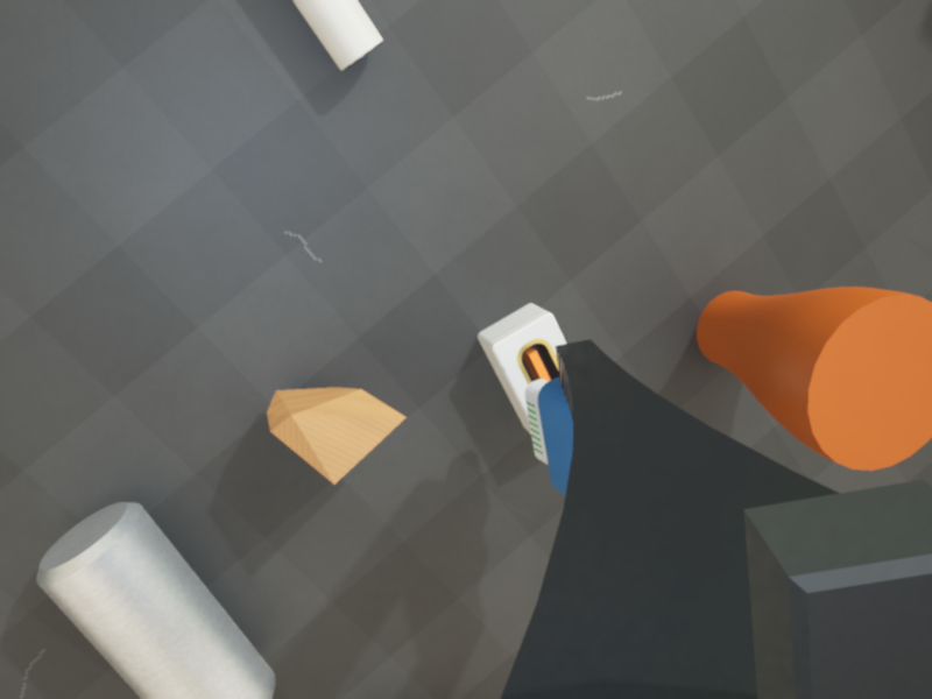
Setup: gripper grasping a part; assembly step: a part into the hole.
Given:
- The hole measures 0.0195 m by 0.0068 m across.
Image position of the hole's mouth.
(547, 381)
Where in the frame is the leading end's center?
(541, 419)
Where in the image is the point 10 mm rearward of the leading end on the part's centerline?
(567, 433)
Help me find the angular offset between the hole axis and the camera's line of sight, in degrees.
27.1
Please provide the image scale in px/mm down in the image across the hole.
4.2
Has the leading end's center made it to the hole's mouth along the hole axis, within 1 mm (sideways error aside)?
No
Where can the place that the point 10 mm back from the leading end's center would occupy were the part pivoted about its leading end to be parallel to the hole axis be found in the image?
(558, 435)
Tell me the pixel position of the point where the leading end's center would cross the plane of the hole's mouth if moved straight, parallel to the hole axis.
(531, 410)
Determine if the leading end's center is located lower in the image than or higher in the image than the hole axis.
Lower
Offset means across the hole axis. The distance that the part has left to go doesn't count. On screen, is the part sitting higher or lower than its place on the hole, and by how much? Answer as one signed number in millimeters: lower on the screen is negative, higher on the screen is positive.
-6.7 mm
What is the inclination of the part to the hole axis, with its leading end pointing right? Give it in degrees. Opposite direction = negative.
-12.0
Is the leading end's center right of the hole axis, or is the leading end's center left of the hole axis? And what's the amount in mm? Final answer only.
3.8 mm left
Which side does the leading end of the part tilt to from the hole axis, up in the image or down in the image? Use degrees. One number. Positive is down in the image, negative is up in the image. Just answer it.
-0.1
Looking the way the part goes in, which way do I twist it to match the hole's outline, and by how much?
Counterclockwise, 15.1°
